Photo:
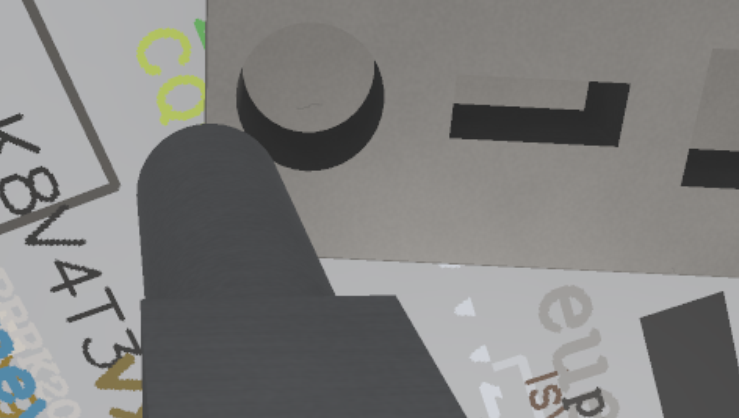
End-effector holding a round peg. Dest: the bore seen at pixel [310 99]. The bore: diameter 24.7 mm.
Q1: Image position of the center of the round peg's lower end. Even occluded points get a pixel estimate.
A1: (208, 190)
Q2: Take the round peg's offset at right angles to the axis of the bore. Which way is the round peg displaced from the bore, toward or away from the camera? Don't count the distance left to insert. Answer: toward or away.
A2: away
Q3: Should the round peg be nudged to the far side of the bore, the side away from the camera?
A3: No
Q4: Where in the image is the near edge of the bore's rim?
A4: (319, 23)
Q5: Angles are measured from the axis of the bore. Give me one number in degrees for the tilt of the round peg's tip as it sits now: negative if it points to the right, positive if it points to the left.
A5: +9°
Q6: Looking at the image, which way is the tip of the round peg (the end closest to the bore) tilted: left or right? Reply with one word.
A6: left
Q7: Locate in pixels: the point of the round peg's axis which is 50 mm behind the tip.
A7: (245, 332)
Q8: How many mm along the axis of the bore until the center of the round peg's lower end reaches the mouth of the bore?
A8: Can't tell exactly when looking along the axis: about 14 to 33 mm. A look from the side would help.
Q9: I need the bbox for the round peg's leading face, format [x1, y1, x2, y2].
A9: [150, 133, 266, 245]
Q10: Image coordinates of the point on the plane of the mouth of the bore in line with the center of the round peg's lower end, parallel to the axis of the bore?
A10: (216, 153)
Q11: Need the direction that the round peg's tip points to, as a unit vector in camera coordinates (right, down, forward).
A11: [-0.16, -0.47, 0.87]
